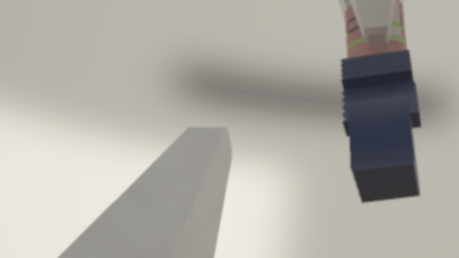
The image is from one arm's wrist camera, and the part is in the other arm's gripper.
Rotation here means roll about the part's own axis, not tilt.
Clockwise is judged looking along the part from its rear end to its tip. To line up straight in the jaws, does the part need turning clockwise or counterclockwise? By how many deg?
Counterclockwise, 5°
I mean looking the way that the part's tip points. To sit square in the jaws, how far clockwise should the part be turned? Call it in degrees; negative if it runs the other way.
-5
